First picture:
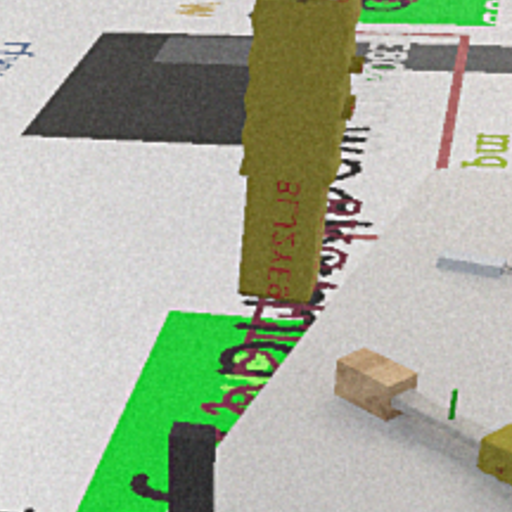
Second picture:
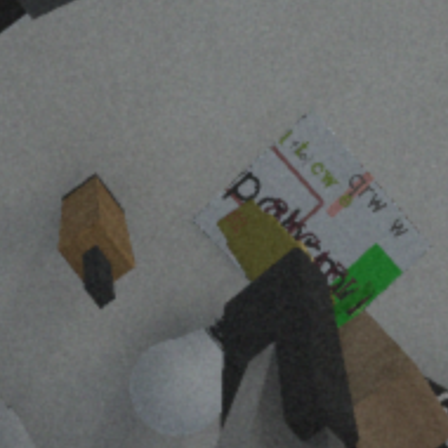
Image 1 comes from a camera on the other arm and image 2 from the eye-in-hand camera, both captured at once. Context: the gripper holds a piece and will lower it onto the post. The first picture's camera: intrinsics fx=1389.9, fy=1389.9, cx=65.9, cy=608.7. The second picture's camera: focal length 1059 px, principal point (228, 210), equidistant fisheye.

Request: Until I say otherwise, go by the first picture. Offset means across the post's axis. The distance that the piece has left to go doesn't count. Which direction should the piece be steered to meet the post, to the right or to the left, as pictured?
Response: It should be steered to the left.
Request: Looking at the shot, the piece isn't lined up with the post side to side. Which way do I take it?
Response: Left
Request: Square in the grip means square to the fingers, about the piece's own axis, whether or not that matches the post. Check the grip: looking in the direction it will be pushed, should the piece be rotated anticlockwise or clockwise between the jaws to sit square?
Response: It should be rotated anticlockwise between the jaws.
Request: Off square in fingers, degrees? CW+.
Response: +10°
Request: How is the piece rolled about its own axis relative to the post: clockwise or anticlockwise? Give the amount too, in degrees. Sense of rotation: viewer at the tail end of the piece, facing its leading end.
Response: 2° clockwise
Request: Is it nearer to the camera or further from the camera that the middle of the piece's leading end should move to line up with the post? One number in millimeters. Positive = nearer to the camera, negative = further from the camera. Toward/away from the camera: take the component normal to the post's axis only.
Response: 26.3
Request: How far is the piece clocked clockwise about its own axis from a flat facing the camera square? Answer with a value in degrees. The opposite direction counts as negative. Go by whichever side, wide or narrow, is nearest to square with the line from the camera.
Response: 9
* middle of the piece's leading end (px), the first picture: (277, 288)
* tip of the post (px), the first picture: (191, 430)
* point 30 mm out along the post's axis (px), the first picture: (192, 184)
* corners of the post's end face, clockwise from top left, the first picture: (174, 420), (215, 425), (209, 440), (167, 435)
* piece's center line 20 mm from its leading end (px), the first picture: (293, 135)
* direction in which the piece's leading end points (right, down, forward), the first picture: [0.00, 0.77, 0.64]
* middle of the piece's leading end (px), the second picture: (247, 231)
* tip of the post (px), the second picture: (99, 293)
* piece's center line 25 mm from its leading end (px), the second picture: (278, 271)
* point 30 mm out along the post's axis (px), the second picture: (103, 343)
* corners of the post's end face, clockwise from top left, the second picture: (83, 287), (98, 276), (115, 298), (100, 309)
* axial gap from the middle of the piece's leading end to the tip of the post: 5.2 mm
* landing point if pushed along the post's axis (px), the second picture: (242, 225)
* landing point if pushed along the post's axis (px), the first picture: (276, 324)
